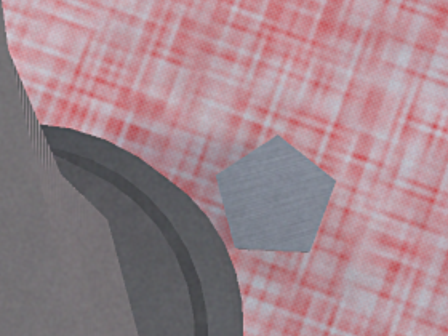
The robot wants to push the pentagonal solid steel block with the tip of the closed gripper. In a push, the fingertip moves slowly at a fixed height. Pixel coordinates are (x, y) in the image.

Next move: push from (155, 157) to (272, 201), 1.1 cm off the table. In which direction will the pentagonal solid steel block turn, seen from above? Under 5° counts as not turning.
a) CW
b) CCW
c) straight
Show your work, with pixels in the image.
In the image, it goes mostly right.
The center of mass is at (275, 201).
The push's line passes through the center of mass.
Pushing right, through the center of mass, slides it with almost no turn.
Answer: c
